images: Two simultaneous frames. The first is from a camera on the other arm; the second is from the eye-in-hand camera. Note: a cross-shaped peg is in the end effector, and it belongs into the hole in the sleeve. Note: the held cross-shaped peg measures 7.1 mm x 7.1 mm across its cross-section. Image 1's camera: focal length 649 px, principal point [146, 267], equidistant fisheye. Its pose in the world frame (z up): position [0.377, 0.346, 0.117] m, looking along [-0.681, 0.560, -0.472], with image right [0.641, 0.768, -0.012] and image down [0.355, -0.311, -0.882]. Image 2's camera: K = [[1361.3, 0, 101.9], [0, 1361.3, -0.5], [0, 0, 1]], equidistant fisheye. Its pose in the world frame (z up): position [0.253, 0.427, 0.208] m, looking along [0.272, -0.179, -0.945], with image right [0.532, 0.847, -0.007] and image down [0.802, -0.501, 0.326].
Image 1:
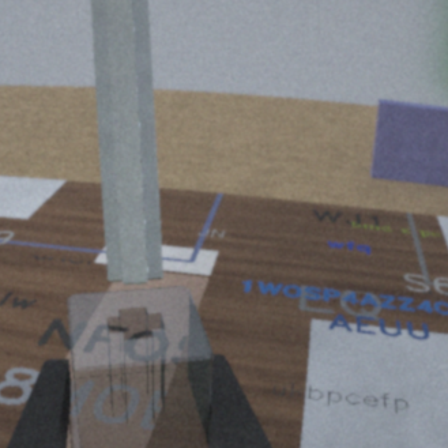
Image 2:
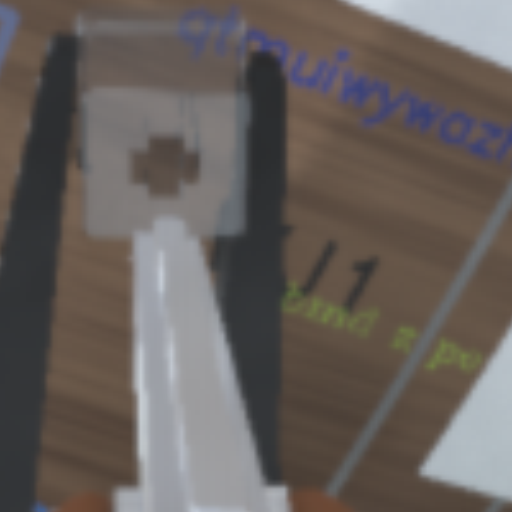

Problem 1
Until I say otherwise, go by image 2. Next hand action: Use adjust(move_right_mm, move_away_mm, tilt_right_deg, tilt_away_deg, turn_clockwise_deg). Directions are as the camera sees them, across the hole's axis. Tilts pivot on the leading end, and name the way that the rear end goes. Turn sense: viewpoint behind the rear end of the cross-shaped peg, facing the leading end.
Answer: adjust(0.7, -4.8, -1, 18, -8)
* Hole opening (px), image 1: [135, 322]
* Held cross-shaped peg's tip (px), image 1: [136, 278]
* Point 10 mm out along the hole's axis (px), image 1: [134, 262]
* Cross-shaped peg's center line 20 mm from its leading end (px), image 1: [126, 124]
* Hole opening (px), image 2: [165, 167]
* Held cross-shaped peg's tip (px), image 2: [165, 248]
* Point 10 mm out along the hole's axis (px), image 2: [169, 209]
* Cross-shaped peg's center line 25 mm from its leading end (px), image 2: [174, 307]
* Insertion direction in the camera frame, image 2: [0.01, -0.35, 0.94]
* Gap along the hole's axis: 10.2 mm
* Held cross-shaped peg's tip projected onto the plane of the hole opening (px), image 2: [162, 204]
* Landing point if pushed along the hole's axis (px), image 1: [137, 342]
